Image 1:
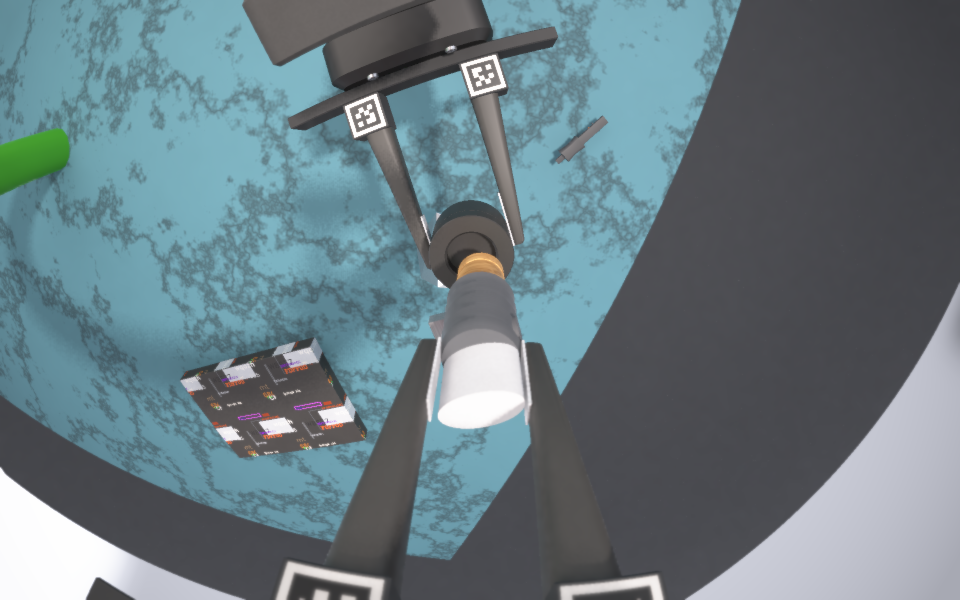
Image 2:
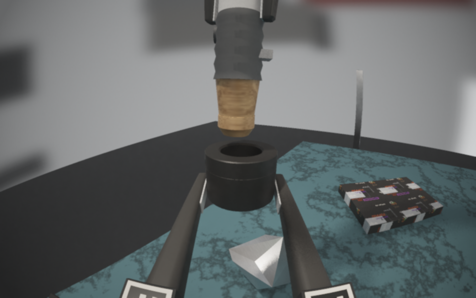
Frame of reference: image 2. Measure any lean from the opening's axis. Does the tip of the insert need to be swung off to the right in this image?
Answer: Yes.
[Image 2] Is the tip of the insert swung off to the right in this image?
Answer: No.
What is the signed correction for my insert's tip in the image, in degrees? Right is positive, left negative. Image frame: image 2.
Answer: 2°
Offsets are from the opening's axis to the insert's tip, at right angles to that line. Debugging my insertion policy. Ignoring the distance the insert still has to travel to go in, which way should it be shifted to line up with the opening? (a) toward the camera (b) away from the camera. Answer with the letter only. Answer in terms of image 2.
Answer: a
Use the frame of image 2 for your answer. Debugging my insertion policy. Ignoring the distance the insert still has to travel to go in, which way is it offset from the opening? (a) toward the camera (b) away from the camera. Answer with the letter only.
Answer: b
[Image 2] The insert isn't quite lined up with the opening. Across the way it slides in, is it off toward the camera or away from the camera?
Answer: away
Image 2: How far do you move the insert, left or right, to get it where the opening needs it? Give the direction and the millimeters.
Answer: 2.6 mm right
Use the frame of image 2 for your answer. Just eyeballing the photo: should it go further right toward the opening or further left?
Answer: It should go further right.
